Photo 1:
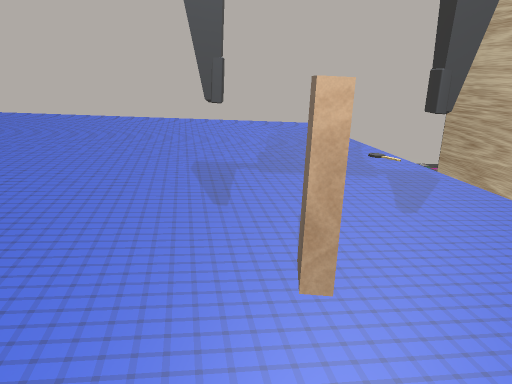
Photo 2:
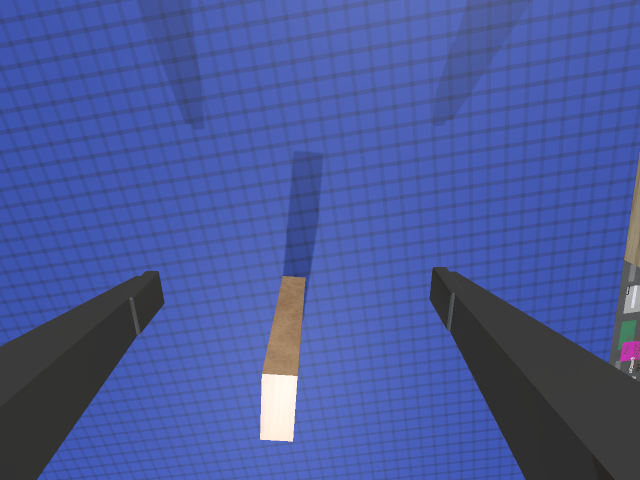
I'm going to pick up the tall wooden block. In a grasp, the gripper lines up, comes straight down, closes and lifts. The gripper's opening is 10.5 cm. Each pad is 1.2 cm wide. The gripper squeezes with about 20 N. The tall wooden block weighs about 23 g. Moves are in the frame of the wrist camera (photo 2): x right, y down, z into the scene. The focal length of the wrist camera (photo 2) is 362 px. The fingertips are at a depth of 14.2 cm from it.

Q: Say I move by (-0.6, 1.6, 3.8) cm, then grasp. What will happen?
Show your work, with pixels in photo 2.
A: Open fingertips: (183, 310) and (395, 307)
Their height above the table: 4.1 cm
Way in: clear.
The fingers overlap it by 4.5 cm from their tips.
Width at the pads: 1.3 cm
Once gripped, the pads press on it head-on.
Weight: about 23 g
Center of mass: (287, 343), 1.6 cm horizontally from the middle of where it's gripped
The pads can hold that.
Answer: It's held firmly, and lifts cleanly.

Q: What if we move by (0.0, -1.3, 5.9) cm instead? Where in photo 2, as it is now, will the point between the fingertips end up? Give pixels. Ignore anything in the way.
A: (303, 247)

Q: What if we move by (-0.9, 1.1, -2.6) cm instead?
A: (261, 328)

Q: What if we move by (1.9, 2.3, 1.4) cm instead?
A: (342, 333)

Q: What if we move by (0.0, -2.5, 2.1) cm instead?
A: (299, 224)

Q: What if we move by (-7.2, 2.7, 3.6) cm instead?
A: (154, 331)

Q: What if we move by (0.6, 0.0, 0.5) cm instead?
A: (311, 284)

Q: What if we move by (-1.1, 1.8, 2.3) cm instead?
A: (276, 318)
